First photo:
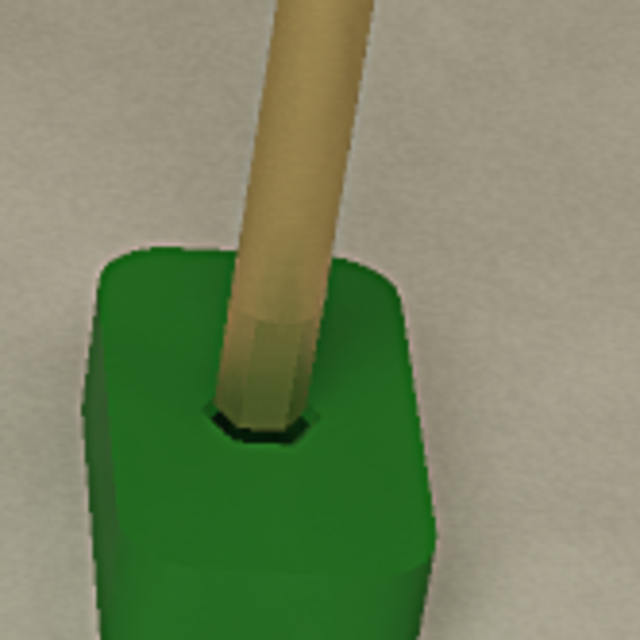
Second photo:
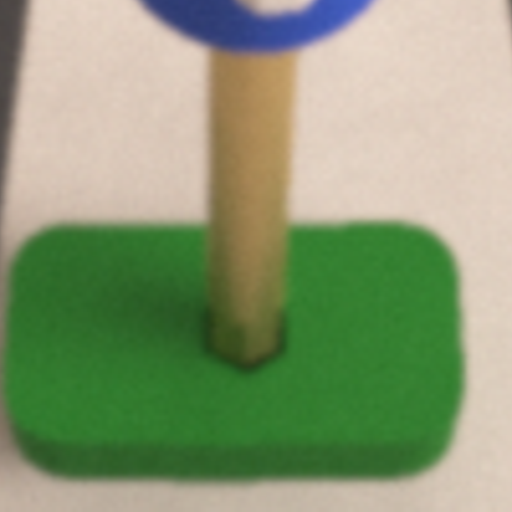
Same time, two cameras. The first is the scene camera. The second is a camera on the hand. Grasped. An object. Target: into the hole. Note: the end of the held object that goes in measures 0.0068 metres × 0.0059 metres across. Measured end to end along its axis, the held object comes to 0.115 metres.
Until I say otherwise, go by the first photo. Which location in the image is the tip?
(258, 411)
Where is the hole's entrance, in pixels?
(261, 413)
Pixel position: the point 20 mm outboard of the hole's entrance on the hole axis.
(298, 181)
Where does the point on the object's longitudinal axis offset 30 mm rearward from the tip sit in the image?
(316, 59)
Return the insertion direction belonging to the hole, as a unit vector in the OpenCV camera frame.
[-0.04, 0.73, 0.68]
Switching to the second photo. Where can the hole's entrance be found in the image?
(244, 332)
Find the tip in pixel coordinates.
(244, 334)
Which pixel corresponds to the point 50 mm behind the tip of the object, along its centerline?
(251, 79)
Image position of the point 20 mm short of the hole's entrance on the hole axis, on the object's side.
(245, 245)
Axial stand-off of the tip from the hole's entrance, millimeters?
0 mm
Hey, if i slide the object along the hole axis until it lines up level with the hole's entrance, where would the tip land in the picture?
(244, 334)
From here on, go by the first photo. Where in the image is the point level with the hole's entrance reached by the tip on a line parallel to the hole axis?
(258, 413)
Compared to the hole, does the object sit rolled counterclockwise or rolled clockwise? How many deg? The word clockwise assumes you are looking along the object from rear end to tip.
0 deg
